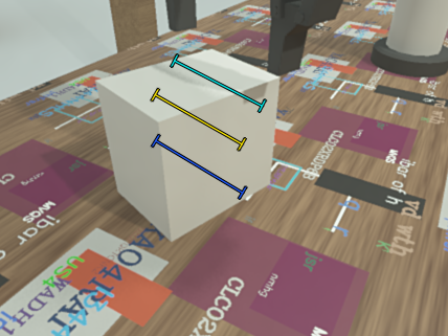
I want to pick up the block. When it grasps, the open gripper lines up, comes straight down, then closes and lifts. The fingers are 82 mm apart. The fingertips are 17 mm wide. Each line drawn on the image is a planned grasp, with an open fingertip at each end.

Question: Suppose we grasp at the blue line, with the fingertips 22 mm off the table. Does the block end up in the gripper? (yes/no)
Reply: yes
